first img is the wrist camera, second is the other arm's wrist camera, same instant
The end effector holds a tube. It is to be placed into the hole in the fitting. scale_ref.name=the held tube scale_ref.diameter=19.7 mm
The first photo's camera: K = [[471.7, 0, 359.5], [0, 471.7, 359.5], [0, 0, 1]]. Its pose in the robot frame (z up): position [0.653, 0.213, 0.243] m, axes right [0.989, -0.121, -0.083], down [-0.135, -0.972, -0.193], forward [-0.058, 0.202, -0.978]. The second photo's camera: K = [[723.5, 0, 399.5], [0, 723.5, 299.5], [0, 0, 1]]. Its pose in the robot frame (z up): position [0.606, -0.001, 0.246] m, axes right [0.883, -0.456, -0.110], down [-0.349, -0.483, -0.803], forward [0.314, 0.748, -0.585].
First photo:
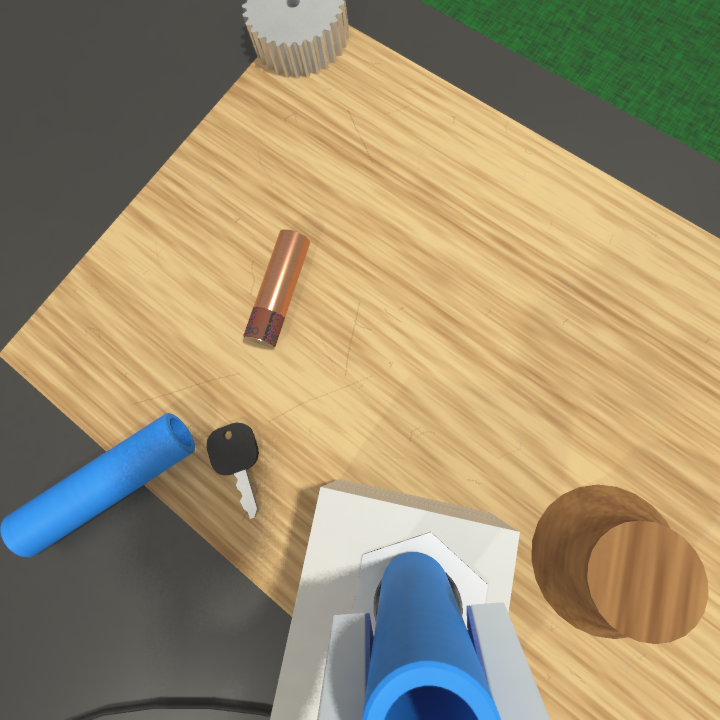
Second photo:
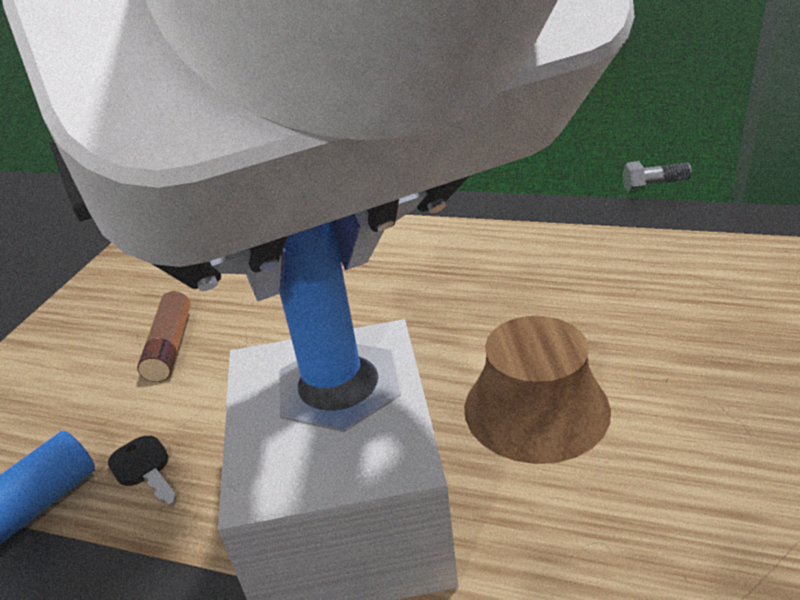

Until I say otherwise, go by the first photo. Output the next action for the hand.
Shift the tube 6.0 mm away from the camera. Then slide it straight in.
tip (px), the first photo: (415, 587)
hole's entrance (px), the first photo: (417, 607)
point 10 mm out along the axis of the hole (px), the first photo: (419, 619)
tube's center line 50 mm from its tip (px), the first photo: (423, 661)
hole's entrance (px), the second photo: (337, 381)
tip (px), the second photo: (329, 366)
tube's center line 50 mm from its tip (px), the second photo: (300, 234)
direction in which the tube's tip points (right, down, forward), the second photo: [0.11, 0.80, 0.59]
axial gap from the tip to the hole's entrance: 1.7 mm
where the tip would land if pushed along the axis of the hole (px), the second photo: (330, 370)
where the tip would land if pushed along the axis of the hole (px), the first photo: (414, 585)
